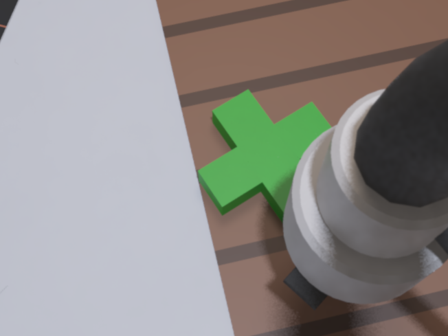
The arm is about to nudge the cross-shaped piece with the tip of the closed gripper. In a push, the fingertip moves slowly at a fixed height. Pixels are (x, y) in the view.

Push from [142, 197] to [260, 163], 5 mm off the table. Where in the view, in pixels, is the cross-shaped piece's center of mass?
[267, 158]

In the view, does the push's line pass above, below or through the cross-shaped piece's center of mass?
Through it

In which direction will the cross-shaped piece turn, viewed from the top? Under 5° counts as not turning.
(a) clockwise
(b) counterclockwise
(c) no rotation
c
